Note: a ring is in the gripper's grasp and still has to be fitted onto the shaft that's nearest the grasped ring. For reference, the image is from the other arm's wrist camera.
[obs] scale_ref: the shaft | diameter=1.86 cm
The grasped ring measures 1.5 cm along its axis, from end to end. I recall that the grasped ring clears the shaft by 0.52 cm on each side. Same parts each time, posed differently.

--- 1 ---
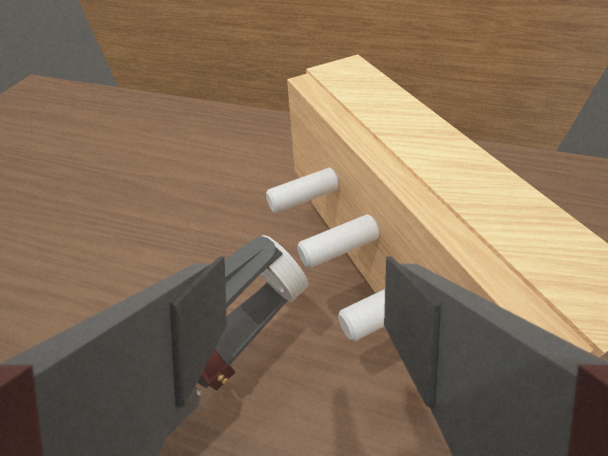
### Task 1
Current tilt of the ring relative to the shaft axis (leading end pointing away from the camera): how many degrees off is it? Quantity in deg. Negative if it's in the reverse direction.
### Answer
3.8
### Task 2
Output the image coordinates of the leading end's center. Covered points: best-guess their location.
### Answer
[284, 261]

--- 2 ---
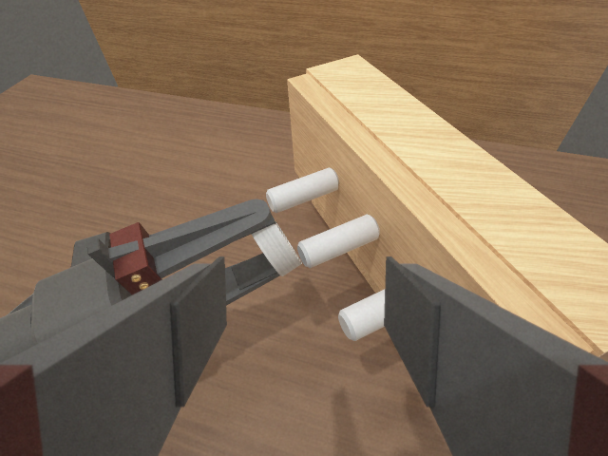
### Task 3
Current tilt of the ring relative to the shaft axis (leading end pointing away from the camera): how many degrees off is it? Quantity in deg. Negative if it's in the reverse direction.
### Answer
-13.0
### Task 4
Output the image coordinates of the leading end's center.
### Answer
[282, 232]

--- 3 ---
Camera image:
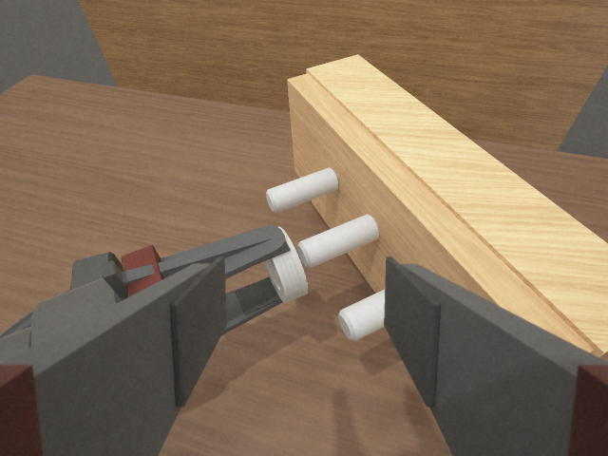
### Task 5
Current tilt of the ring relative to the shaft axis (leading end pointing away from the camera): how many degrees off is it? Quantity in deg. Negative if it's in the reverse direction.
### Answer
0.0
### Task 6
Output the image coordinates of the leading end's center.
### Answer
[292, 260]
